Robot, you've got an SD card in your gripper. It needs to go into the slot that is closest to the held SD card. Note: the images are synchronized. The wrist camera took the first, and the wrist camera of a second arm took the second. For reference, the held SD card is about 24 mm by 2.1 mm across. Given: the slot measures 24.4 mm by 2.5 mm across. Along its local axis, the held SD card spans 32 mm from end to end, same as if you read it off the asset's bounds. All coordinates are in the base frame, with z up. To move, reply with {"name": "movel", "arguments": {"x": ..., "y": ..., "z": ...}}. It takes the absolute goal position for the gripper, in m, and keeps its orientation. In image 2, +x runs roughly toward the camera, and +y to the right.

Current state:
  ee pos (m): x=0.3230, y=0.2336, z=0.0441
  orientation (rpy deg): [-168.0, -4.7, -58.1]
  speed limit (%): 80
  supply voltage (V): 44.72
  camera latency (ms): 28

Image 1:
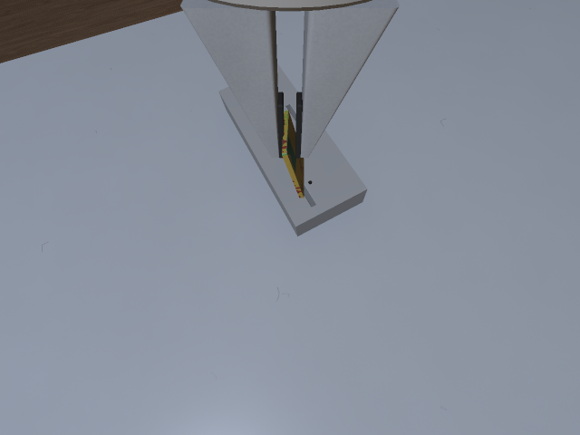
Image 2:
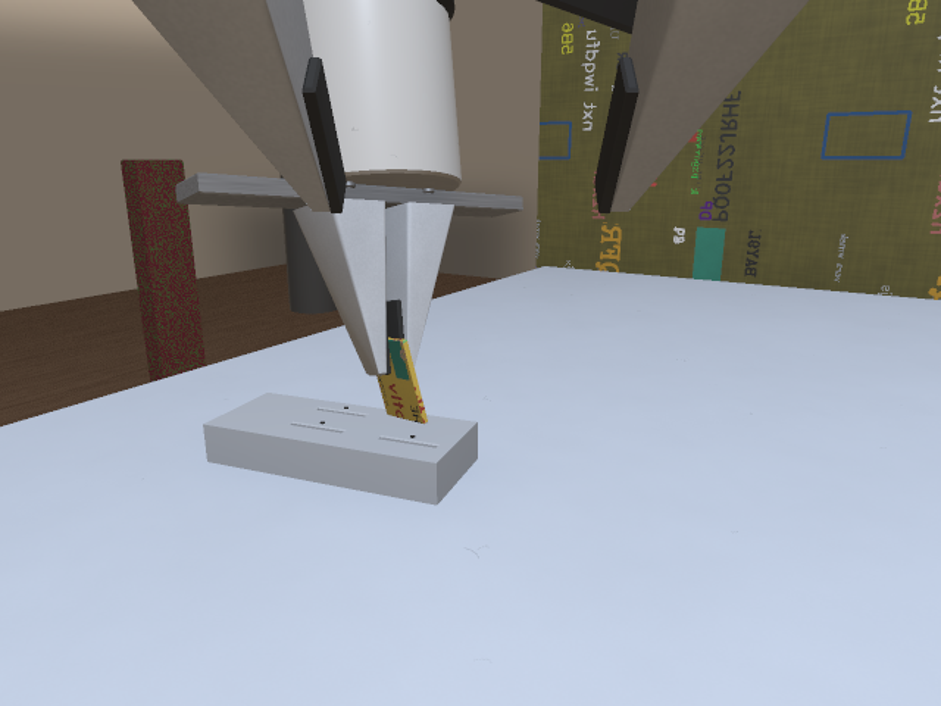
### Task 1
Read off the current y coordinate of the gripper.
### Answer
0.2336 m
